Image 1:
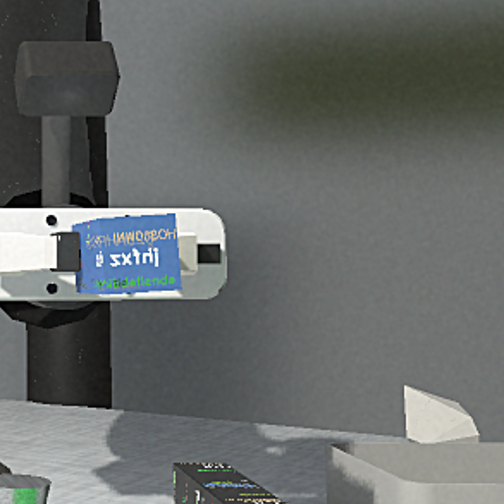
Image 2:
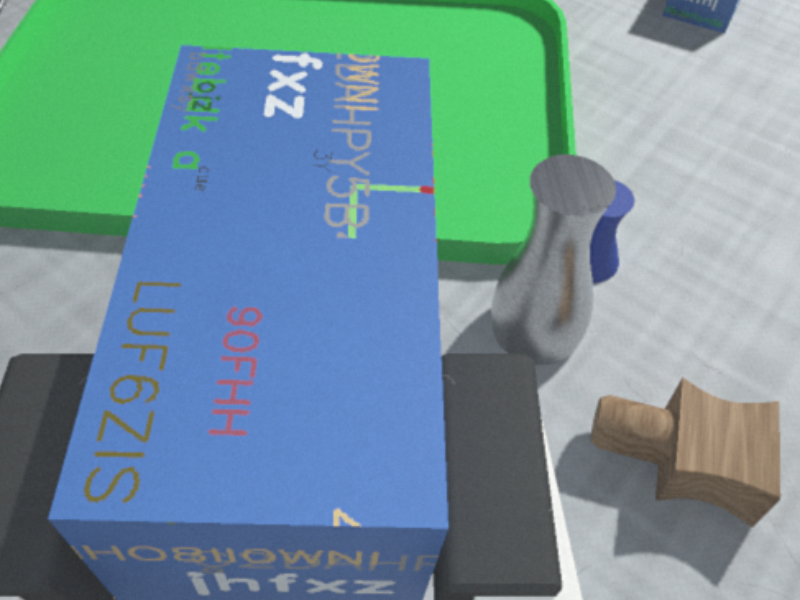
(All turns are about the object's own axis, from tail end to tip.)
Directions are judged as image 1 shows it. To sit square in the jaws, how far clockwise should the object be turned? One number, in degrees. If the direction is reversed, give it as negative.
4
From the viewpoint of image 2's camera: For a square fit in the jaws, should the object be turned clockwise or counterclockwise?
Counterclockwise
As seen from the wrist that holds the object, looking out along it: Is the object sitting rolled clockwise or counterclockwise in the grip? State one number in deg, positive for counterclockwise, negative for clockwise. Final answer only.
-4
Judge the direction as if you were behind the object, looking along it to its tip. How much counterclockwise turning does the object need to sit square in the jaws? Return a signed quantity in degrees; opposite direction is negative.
4
